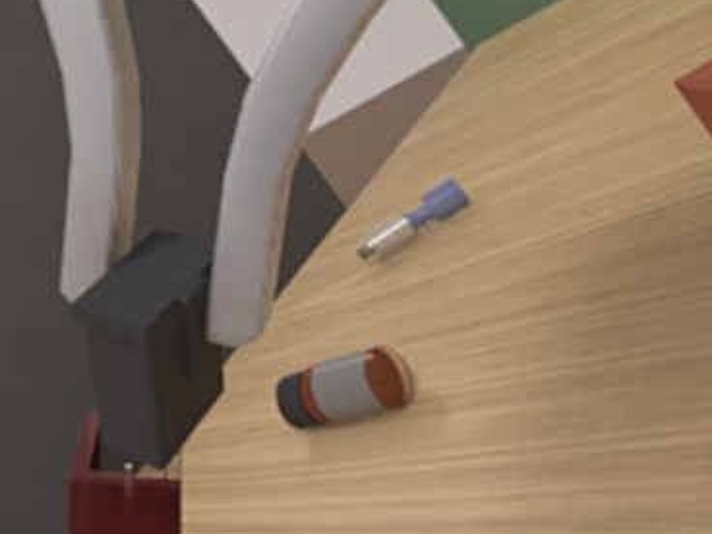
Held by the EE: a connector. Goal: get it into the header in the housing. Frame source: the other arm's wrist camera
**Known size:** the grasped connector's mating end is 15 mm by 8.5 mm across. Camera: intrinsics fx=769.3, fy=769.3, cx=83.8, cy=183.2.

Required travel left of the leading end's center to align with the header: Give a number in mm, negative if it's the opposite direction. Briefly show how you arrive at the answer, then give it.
Leading end at (165, 416), header at (130, 442)
Gap along the axis ≈ 4.6 mm
Pushed straight in, it lands at (165, 453)
Its miss has a component of 35.1 px right
Scale that way ≈ 8.36 px/mm
Offset = 35.1 / 8.36 = 4.2 mm
Answer: 4.2

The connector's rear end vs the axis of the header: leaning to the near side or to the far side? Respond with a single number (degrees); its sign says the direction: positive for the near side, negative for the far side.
21

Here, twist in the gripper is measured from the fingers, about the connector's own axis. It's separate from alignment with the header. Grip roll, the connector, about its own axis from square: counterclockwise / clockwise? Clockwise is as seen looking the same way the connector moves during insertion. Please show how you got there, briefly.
Across its leading end, its midline runs from (135, 403) to (197, 429)
Square in the fingers, that would run from (131, 409) to (200, 423)
So it's rolled about 14° clockwise
Answer: clockwise

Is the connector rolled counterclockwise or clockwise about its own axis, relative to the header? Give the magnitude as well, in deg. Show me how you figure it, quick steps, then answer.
Across its leading end, its midline runs from (135, 403) to (197, 429)
Matched to the header, that would run from (129, 417) to (201, 415)
So it's rolled about 31° clockwise
Answer: clockwise, 31°

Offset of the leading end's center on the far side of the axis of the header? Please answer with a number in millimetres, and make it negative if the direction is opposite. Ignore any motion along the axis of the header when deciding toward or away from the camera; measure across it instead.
-2.5

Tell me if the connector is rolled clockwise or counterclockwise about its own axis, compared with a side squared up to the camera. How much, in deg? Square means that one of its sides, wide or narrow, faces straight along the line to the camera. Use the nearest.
clockwise, 35°

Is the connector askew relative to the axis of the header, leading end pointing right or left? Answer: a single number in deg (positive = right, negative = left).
5

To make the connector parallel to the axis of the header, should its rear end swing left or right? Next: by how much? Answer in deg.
right, 5°
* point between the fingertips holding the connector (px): (162, 320)
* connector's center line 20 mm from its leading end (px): (150, 275)
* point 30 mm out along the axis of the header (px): (130, 198)
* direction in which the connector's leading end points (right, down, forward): [0.12, 0.88, 0.45]
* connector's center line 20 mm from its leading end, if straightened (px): (166, 248)
